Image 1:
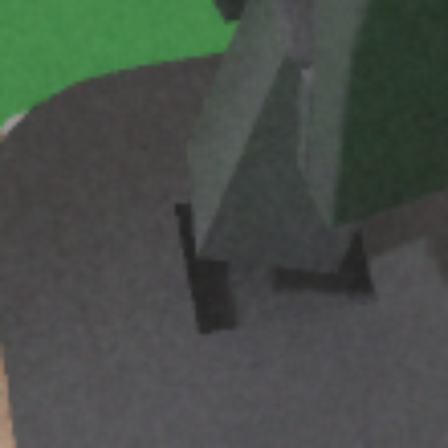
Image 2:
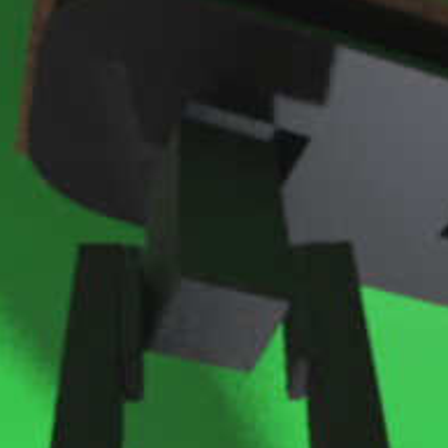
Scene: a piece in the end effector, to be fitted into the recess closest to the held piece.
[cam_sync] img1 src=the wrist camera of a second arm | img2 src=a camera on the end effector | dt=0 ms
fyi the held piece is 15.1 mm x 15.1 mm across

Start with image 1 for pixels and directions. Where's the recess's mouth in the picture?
(274, 252)

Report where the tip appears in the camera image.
(258, 214)

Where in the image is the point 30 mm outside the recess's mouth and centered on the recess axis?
(248, 48)

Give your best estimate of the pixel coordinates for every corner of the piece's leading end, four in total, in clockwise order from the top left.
(192, 157), (313, 173), (325, 271), (201, 257)

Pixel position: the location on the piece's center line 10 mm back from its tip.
(285, 154)

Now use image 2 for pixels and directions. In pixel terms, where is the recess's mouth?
(234, 154)

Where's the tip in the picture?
(209, 168)

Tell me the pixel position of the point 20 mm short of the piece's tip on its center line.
(213, 258)

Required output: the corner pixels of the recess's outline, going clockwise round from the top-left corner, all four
(188, 101), (312, 137), (273, 201), (162, 169)

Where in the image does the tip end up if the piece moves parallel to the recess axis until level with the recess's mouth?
(213, 152)

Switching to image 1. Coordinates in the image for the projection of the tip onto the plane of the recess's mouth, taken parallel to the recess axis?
(261, 233)

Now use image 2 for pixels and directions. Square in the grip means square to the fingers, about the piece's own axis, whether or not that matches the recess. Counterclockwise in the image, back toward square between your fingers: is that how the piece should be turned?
Yes

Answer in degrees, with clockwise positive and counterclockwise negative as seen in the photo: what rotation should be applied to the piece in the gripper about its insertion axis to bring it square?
-19°

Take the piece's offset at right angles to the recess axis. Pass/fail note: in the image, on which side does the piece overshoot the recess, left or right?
Left

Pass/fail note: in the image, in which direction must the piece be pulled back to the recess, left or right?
Right

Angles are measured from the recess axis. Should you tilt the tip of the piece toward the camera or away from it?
toward

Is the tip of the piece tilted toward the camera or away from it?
away

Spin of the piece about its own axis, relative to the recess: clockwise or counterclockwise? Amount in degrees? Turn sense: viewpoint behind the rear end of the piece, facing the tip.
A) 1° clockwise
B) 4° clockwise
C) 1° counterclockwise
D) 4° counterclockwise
B

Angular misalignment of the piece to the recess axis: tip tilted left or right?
Left

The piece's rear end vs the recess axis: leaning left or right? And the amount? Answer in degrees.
9° right
